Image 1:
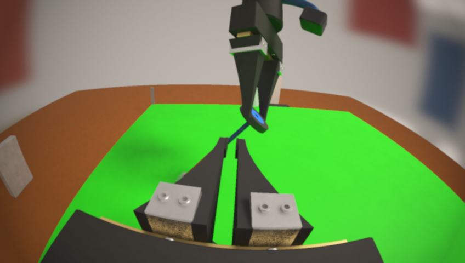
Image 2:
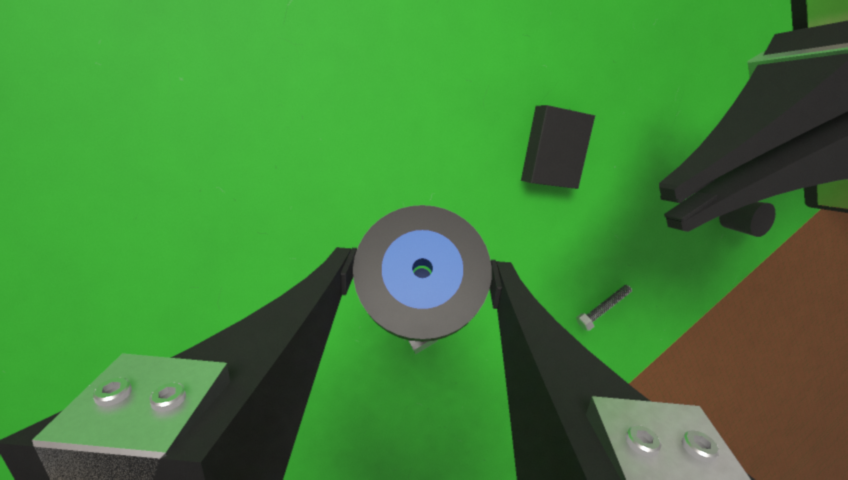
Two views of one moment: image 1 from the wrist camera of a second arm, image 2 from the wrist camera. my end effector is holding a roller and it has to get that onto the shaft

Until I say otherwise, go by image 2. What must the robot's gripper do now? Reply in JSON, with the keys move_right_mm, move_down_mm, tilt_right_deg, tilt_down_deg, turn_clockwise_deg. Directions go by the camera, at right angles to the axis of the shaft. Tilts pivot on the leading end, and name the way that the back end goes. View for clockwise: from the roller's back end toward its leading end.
{"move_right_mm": -0.1, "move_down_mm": 0.0, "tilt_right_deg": 0, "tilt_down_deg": 0, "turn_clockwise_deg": 0}
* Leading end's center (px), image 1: [251, 120]
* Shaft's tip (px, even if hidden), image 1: [250, 121]
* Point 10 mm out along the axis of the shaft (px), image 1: [256, 116]
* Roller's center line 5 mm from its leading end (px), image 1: [254, 117]
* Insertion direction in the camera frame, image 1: [-0.69, 0.63, 0.36]
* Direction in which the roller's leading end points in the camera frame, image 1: [-0.69, 0.63, 0.36]
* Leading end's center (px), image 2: [422, 275]
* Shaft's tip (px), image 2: [421, 276]
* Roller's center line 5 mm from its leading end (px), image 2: [422, 271]
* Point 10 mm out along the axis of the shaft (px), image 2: [422, 269]
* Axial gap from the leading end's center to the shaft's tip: 2.2 mm
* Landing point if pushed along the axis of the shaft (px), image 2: [422, 276]
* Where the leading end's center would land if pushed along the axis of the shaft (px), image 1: [250, 121]
